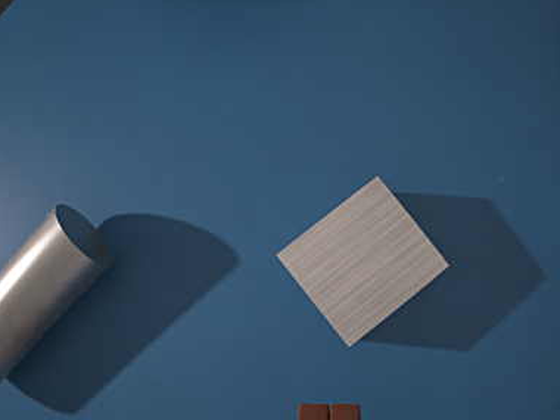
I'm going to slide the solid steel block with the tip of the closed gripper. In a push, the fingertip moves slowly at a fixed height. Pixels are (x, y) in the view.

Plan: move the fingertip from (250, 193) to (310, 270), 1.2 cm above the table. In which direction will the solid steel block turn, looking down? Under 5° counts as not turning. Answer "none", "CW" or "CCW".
CCW
